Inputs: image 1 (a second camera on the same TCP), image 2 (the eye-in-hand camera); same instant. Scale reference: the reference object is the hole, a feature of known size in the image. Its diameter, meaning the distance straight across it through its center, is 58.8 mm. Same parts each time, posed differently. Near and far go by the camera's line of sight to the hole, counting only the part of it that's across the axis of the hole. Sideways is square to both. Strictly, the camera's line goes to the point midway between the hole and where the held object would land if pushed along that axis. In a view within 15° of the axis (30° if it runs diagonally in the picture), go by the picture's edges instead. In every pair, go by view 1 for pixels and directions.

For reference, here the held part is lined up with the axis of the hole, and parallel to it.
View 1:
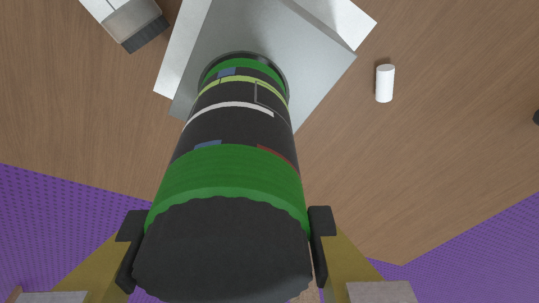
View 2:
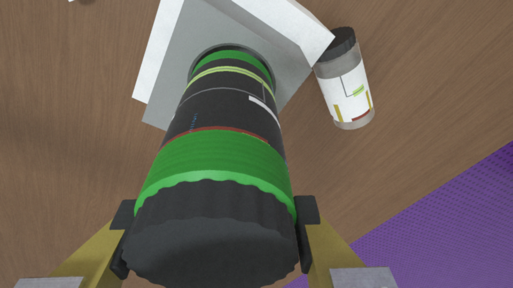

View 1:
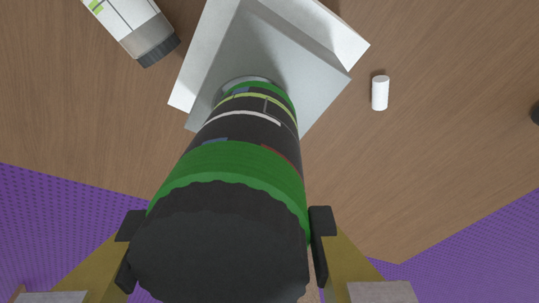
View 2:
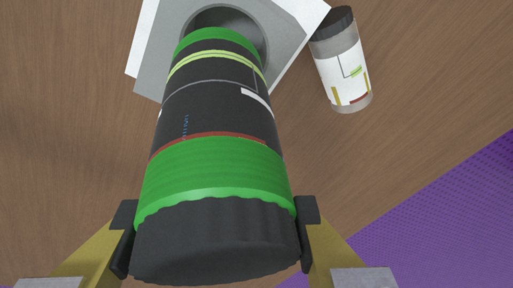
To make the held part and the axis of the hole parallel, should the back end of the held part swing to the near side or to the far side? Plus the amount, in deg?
far side, 9.4°
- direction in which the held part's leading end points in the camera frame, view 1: [0.05, -0.51, 0.86]

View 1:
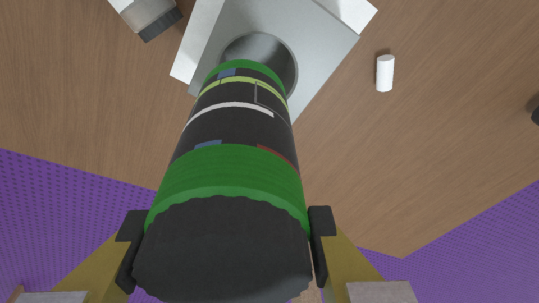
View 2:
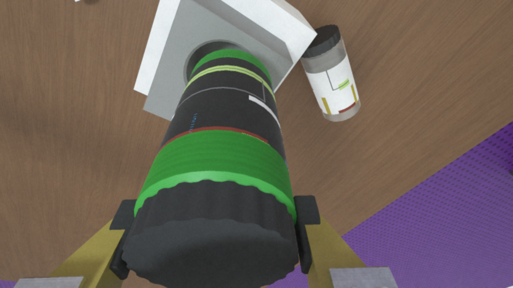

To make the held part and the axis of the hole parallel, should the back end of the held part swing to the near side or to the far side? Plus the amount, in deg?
0.0°
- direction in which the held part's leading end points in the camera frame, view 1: [-0.03, -0.64, 0.77]

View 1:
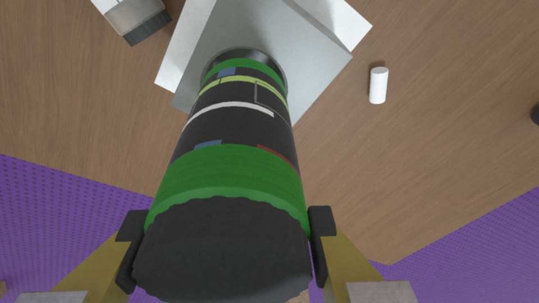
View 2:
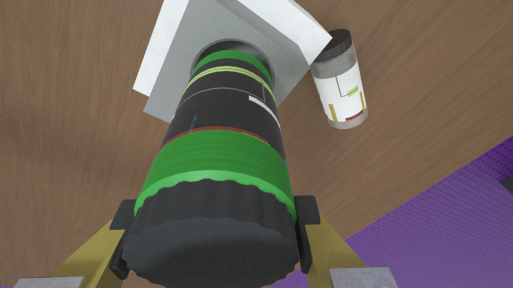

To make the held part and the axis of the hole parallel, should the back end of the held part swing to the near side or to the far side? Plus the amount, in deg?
0.0°
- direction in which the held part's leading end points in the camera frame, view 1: [-0.03, -0.64, 0.77]

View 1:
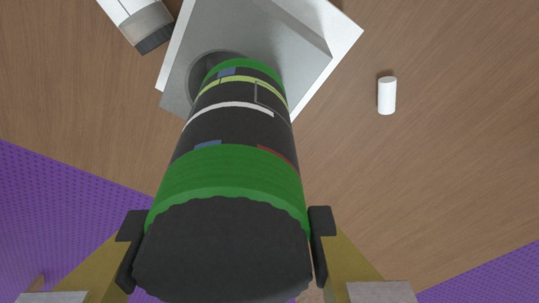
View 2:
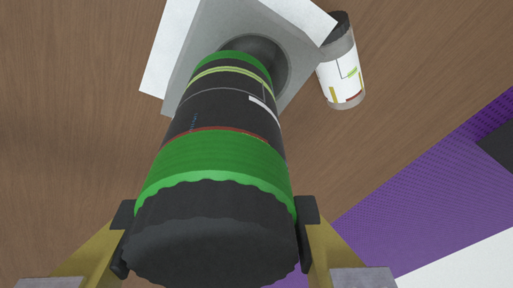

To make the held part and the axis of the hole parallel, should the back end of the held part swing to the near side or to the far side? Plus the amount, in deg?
near side, 0.1°
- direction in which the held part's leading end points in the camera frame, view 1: [-0.03, -0.64, 0.77]

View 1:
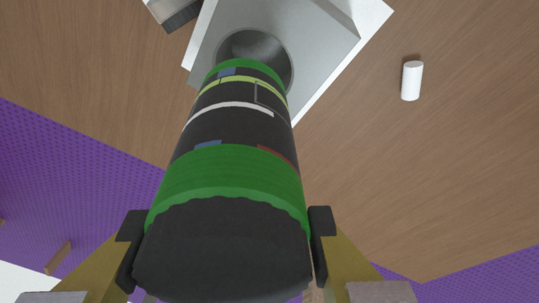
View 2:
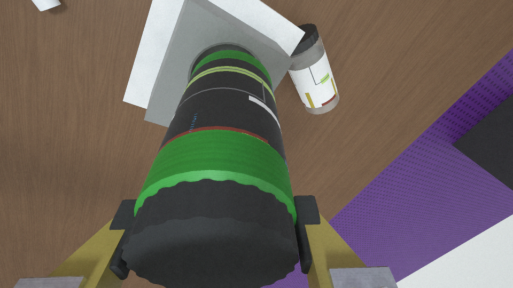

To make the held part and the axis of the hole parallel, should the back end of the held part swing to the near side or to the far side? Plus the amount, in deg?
far side, 5.0°
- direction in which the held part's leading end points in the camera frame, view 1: [-0.03, -0.64, 0.77]
